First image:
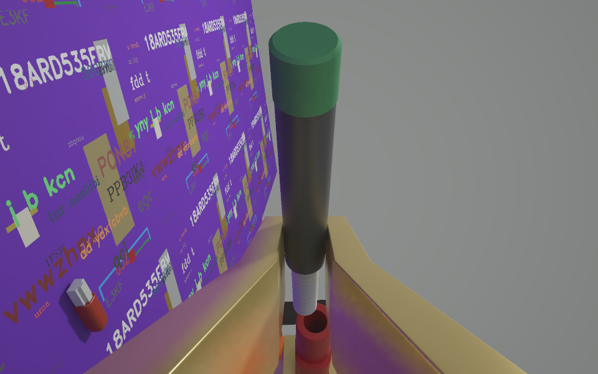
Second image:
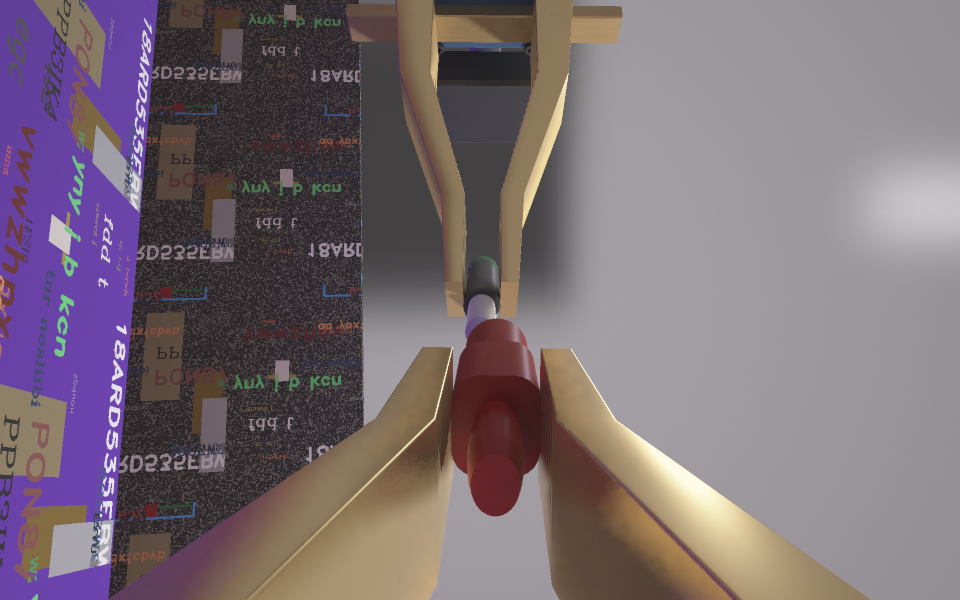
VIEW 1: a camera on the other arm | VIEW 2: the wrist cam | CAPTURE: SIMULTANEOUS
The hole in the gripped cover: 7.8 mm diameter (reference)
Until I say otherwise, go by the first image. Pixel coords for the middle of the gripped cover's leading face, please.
[315, 321]
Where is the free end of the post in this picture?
[305, 305]
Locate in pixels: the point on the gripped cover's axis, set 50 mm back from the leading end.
[311, 367]
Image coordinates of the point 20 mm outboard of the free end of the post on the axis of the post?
[305, 330]
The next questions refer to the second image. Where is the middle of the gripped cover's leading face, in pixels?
[496, 347]
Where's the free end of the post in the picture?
[480, 333]
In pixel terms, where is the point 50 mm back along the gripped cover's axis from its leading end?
[495, 446]
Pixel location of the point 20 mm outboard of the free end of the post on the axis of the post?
[480, 359]
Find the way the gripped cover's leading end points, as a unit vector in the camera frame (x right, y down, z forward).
[0.01, -0.20, 0.98]
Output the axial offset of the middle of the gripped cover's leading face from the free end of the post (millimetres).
12.0 mm
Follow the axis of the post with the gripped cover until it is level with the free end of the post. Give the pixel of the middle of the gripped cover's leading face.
[495, 333]
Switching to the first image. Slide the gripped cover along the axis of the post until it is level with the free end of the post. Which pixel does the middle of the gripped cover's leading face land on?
[316, 306]
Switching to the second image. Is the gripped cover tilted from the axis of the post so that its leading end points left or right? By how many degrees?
right, 0.9°
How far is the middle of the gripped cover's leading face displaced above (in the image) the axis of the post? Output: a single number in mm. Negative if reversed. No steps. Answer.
0.0
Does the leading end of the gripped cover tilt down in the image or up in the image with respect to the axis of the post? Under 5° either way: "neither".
neither
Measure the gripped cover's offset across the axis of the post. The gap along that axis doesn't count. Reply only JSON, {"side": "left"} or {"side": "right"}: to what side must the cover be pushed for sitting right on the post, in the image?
{"side": "left"}
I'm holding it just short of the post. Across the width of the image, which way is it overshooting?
To the right.
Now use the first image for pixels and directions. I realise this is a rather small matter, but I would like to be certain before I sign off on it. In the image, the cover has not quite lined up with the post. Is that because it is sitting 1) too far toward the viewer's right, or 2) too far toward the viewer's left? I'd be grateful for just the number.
1
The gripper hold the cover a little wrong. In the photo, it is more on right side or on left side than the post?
Right side
